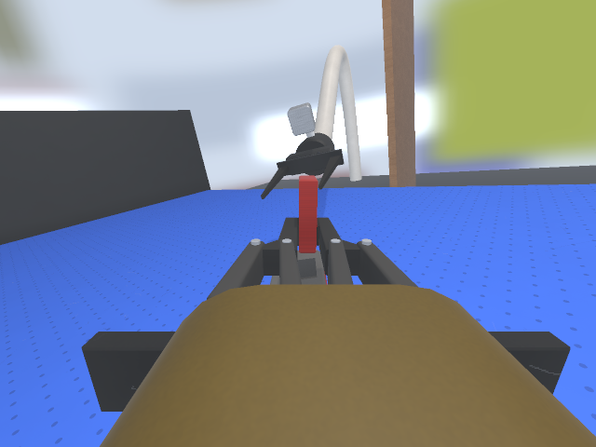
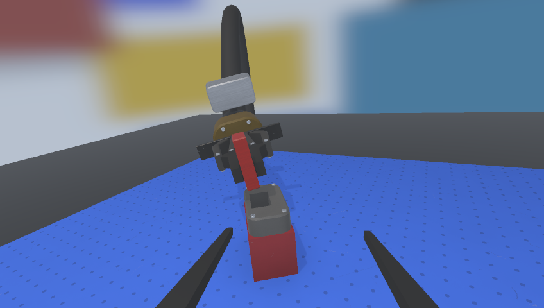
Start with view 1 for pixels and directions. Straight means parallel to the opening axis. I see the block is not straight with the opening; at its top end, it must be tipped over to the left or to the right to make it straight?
It must be tipped to the left.

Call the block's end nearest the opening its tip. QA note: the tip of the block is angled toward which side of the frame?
Left

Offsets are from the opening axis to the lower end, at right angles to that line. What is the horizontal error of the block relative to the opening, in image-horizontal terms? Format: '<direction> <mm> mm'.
right 5.0 mm

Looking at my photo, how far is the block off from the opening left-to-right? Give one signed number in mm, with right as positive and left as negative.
+5.0 mm
